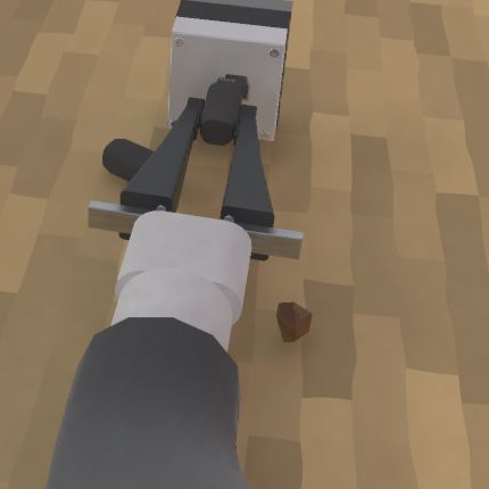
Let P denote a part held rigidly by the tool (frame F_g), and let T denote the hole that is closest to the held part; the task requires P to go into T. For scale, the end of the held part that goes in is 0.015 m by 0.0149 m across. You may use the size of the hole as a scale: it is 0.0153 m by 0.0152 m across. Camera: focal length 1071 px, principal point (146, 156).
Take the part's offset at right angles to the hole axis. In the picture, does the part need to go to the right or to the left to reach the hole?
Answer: It needs to go to the right.
